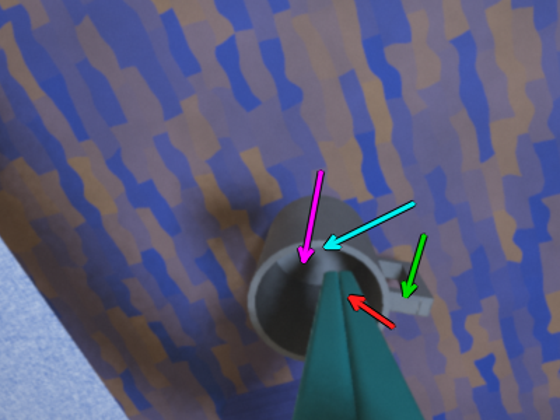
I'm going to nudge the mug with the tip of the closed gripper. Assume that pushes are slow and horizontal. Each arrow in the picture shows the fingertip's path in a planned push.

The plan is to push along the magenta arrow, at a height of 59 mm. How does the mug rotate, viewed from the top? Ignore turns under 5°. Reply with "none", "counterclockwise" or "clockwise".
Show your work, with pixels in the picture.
The push goes from [320, 172] to [303, 260].
In the picture, it goes mostly down.
The center of mass is at [327, 265]. Projected to the push's height, it's at [329, 289].
The push's line passes left of the center of mass.
Pushing down, left of the center of mass, turns it counterclockwise.
Answer: counterclockwise
